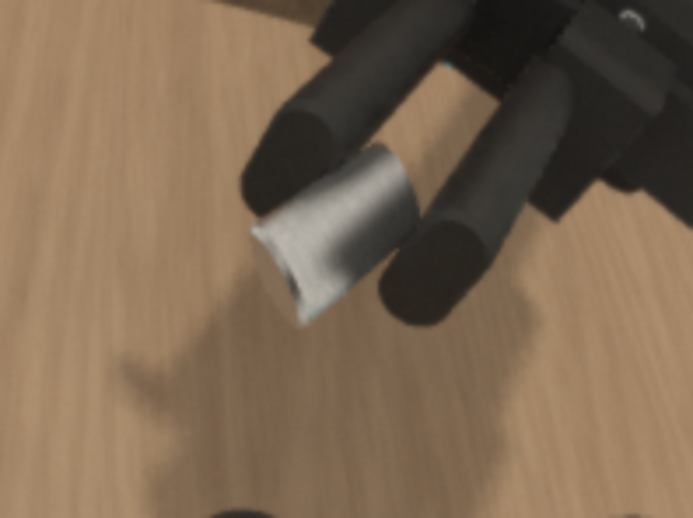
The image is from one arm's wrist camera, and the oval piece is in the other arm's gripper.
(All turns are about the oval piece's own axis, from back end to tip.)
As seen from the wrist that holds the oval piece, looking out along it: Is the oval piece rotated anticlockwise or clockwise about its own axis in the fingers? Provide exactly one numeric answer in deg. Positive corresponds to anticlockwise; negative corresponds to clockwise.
30
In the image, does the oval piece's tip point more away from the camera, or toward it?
Toward
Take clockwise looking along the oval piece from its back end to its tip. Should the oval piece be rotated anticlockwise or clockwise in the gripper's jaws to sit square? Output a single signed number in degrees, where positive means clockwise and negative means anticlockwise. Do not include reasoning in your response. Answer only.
30
